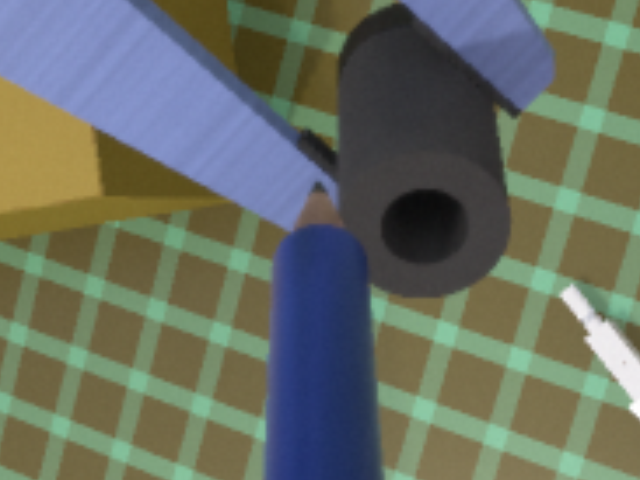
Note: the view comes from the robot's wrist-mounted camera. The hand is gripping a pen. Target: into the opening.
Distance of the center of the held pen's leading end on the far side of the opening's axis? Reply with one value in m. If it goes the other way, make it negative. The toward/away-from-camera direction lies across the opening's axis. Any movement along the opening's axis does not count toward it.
-0.008
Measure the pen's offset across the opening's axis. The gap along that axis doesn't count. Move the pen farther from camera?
Yes
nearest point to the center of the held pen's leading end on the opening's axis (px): (425, 241)
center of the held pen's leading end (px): (318, 184)
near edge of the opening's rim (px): (424, 188)
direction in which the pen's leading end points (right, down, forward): [-0.02, -0.47, 0.88]
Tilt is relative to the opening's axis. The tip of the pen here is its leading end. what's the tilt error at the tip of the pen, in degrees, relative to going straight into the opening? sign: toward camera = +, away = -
-10°
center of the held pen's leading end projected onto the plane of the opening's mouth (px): (318, 170)
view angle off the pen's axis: 21°
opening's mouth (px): (424, 227)
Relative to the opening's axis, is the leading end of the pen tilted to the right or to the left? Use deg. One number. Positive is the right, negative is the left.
-1
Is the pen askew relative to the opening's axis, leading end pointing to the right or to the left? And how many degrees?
left, 1°
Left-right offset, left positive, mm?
12 mm
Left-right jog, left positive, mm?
-12 mm
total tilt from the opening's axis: 10°
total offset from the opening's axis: 0.014 m
